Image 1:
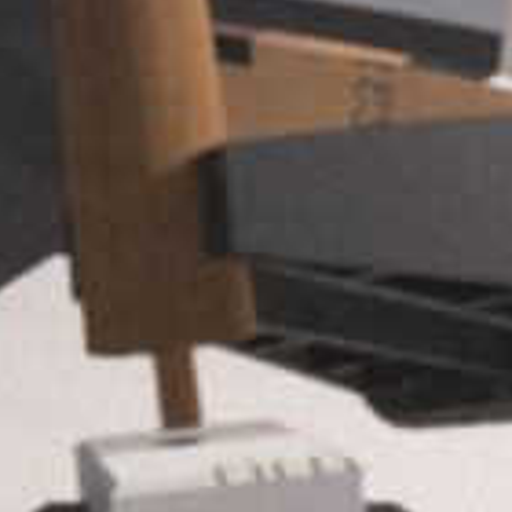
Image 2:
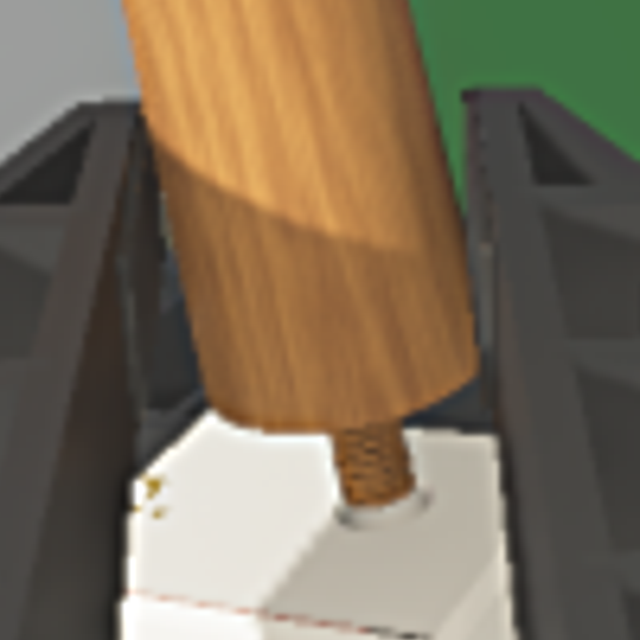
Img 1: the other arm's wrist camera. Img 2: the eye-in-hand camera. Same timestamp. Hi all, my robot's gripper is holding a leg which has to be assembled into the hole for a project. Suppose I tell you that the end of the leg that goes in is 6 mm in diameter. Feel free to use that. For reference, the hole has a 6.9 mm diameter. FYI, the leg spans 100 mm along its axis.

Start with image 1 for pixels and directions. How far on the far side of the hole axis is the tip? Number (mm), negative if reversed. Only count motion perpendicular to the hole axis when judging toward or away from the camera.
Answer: +0.9

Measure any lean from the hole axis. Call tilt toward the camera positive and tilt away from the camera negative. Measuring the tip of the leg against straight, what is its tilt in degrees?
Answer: -2.3°

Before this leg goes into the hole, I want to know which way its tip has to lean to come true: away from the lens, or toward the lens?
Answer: Toward the lens

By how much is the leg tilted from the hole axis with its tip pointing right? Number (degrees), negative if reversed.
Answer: +2.8

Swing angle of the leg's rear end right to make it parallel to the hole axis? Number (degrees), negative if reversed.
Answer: +2.8
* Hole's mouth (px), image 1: (174, 442)
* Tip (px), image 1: (181, 425)
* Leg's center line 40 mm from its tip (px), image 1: (141, 109)
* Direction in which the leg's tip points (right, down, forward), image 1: [0.11, 0.95, 0.30]
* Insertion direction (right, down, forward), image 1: [0.07, 0.96, 0.26]
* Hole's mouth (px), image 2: (383, 502)
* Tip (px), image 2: (379, 491)
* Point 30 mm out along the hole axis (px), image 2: (298, 150)
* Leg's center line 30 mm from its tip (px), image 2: (293, 123)
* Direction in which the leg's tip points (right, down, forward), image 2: [0.19, 0.93, 0.32]
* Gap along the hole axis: 1.9 mm
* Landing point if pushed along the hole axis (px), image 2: (384, 512)
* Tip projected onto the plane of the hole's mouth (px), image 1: (183, 440)
